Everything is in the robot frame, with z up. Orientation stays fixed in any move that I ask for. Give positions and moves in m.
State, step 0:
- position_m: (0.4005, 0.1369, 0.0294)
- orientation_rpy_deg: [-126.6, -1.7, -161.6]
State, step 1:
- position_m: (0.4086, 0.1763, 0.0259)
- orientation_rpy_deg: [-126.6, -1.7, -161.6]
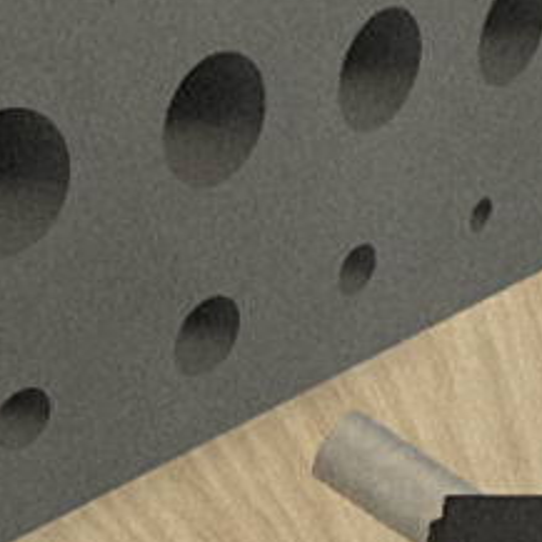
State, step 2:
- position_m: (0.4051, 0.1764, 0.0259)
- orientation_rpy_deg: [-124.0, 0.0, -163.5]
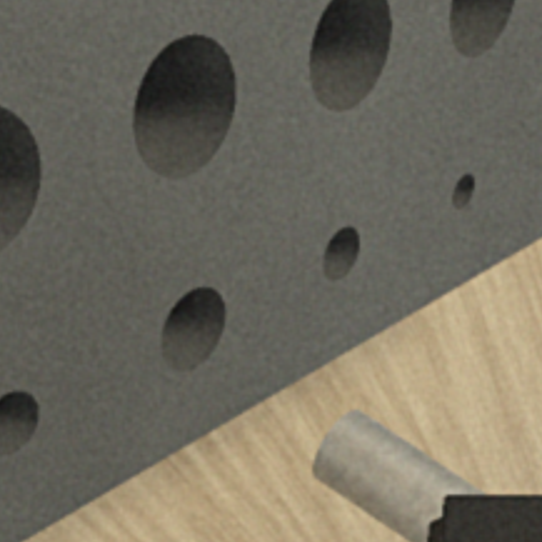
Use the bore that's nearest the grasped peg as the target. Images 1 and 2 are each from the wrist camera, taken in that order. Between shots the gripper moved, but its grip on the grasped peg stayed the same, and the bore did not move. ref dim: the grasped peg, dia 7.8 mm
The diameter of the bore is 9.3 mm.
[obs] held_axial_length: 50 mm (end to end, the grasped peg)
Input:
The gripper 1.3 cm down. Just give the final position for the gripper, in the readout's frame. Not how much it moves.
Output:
(0.4051, 0.1764, 0.0129)
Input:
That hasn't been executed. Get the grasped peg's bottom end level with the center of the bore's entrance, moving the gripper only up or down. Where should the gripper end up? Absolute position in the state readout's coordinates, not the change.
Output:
(0.4051, 0.1764, 0.0026)
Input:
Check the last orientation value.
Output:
[-124.0, 0.0, -163.5]
